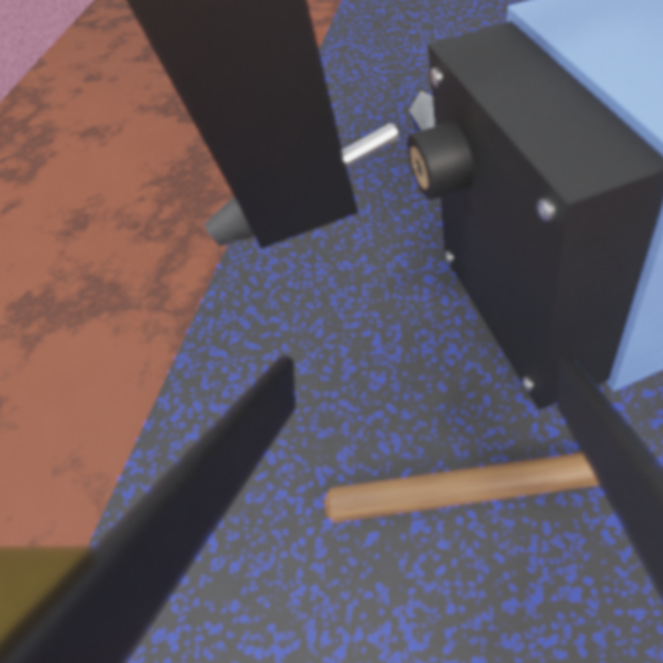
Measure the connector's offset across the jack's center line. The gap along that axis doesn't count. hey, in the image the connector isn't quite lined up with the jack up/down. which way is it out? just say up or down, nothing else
up
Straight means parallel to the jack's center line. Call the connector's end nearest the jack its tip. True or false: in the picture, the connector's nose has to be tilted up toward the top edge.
False
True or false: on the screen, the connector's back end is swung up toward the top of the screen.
False
